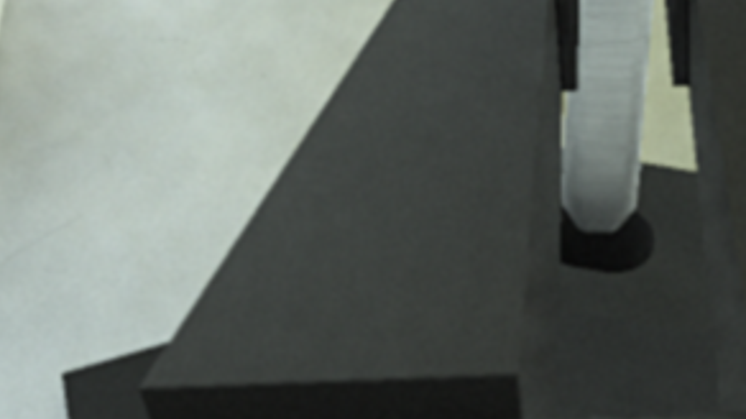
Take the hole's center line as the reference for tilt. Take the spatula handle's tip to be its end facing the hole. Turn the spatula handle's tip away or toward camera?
away

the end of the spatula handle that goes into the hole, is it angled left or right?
right

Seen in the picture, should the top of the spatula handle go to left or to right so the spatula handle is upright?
right

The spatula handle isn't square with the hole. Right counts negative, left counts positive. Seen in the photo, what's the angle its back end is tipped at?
4.5°

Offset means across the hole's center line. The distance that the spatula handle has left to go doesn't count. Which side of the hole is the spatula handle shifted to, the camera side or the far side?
The far side, 1.9 mm.

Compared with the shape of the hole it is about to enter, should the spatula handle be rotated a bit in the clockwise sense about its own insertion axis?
Yes

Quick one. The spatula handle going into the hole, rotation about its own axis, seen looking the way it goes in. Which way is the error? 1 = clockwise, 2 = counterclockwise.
2
